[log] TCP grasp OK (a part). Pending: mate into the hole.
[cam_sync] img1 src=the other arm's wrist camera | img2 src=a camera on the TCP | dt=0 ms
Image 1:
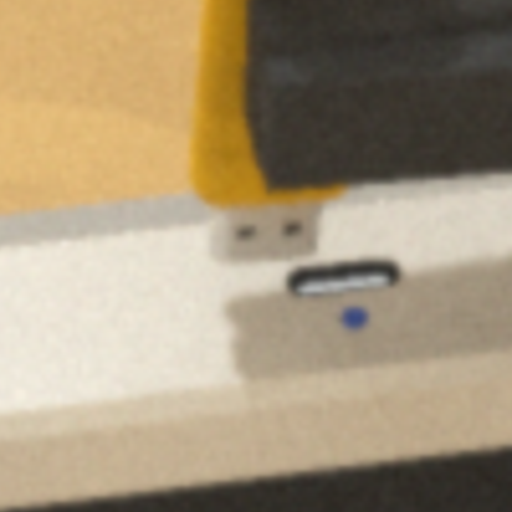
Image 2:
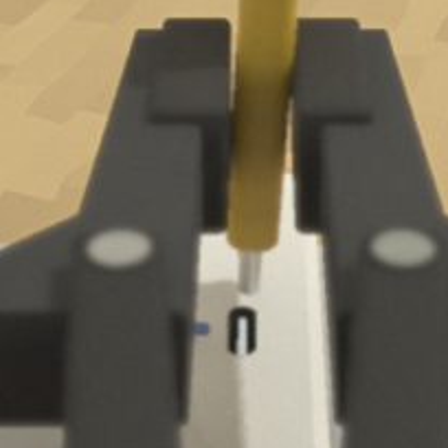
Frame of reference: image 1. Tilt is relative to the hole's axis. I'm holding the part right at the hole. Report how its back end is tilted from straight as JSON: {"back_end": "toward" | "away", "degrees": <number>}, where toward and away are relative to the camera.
{"back_end": "away", "degrees": 4}

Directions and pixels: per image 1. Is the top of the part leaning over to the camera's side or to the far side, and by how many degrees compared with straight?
To the far side, 4 degrees.

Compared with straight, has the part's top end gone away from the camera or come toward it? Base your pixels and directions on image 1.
Away

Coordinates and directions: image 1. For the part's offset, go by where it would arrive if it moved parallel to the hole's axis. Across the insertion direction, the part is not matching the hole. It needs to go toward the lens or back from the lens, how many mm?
Back from the lens, 0.8 mm.

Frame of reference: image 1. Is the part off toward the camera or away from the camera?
toward the camera

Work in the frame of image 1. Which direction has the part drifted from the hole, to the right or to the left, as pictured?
It has drifted to the left.

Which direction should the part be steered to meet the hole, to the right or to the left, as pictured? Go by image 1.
It should be steered to the right.

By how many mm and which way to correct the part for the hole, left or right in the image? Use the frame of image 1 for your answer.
6.2 mm right
